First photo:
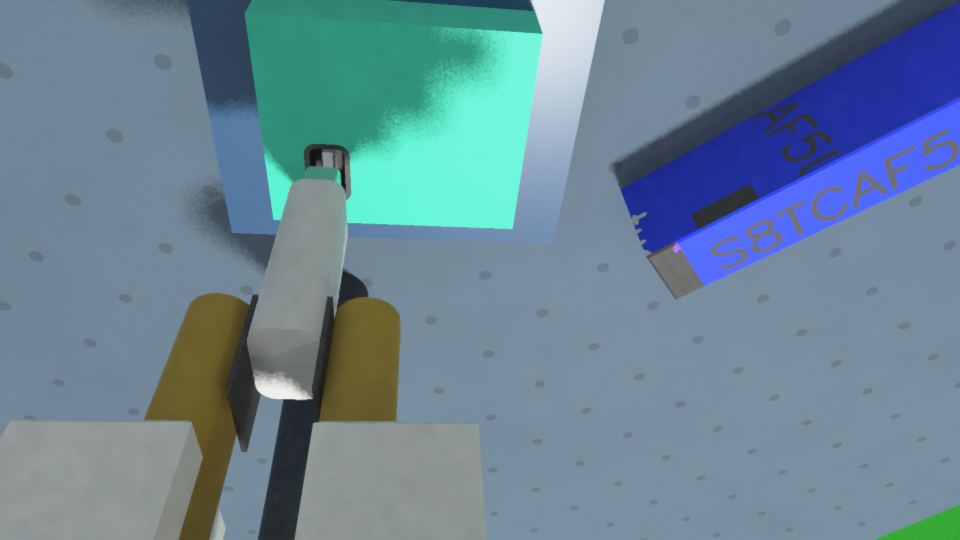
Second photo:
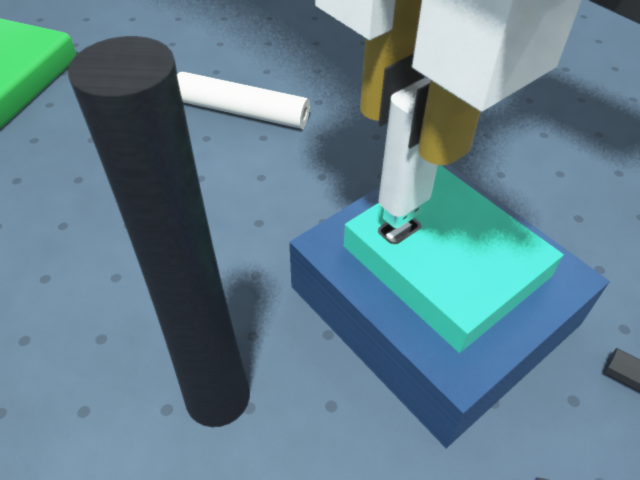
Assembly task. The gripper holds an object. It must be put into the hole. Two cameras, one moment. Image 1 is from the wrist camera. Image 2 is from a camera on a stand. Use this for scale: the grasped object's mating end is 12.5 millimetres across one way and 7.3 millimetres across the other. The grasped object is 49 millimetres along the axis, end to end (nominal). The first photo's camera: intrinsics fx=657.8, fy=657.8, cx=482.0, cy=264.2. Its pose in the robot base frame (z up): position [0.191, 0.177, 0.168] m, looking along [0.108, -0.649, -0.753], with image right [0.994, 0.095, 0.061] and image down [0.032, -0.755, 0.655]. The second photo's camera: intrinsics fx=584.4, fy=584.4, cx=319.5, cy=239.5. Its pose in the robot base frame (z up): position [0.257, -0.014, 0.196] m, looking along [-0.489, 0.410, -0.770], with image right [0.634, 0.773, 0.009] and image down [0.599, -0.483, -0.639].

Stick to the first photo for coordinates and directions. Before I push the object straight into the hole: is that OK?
Yes. It's lined up and straight, so guide it straight in.
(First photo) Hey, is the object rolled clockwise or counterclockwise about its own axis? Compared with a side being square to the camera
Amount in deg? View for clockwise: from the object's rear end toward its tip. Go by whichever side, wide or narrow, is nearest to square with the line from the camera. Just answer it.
Counterclockwise, 13°
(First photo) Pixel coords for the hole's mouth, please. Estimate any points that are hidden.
(328, 173)
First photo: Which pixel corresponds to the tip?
(324, 190)
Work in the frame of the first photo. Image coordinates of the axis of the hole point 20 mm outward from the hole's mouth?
(316, 228)
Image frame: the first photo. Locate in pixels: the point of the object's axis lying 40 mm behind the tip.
(296, 324)
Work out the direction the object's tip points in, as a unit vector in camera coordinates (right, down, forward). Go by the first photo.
[-0.06, -0.66, 0.75]
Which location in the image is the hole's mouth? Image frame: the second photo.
(399, 228)
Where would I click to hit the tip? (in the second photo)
(401, 214)
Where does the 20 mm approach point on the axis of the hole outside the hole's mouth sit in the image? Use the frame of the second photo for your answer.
(406, 187)
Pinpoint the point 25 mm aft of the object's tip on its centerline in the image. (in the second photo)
(411, 160)
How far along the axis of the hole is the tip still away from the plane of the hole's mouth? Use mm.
6.9 mm
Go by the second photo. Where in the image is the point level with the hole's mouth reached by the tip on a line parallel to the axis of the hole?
(399, 228)
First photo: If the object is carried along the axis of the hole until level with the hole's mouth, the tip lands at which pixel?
(328, 173)
